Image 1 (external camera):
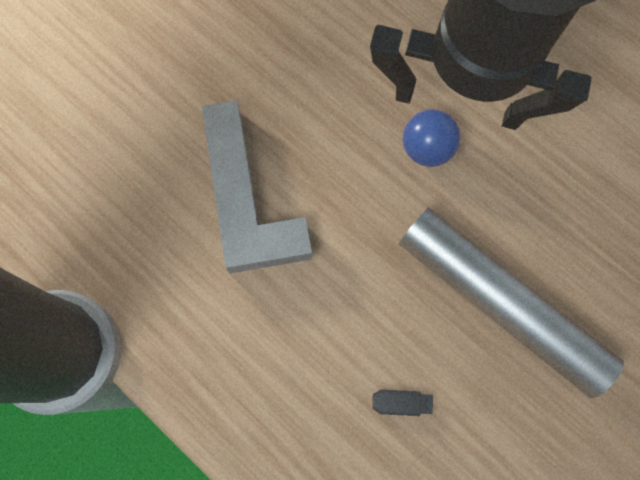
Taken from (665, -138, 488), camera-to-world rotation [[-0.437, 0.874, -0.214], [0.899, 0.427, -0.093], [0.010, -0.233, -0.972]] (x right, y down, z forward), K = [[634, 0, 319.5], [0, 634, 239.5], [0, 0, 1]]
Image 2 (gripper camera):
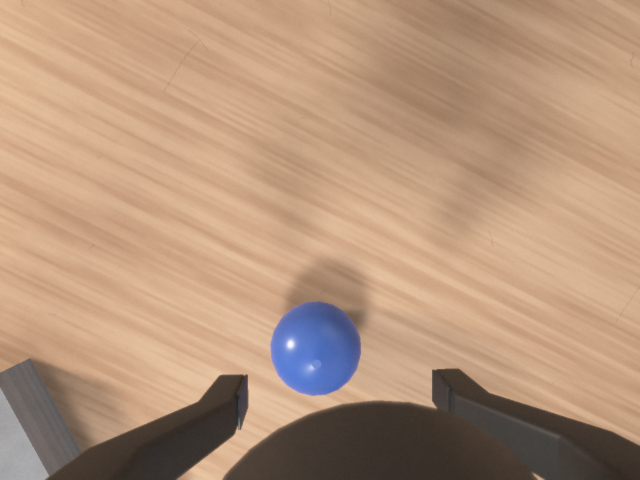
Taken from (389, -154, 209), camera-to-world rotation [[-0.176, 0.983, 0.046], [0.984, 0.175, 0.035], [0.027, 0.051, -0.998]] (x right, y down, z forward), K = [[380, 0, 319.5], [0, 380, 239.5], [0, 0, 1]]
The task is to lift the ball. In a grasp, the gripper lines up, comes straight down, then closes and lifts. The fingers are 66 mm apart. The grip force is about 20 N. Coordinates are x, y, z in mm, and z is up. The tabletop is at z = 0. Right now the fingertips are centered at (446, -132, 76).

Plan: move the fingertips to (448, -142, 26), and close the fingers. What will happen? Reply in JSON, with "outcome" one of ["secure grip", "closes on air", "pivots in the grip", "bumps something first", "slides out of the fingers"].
{"outcome": "secure grip"}

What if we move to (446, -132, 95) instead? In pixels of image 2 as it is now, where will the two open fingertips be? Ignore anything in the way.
(237, 418) and (451, 412)

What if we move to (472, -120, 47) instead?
(277, 423) and (426, 419)

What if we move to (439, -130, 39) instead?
(269, 340) and (414, 336)
